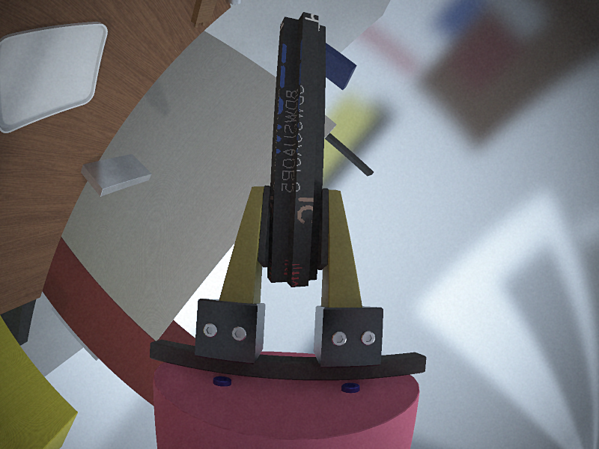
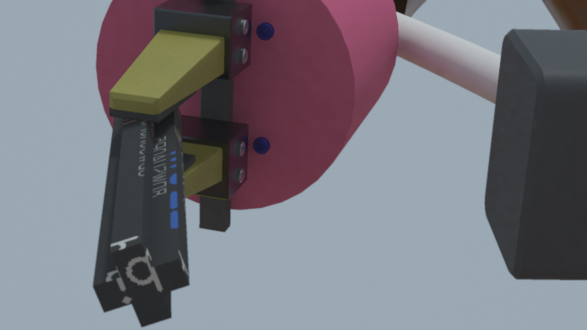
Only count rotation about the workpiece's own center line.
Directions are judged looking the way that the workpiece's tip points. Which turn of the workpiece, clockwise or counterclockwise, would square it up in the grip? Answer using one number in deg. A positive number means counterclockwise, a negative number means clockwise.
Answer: +19
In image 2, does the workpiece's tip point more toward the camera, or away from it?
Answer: toward
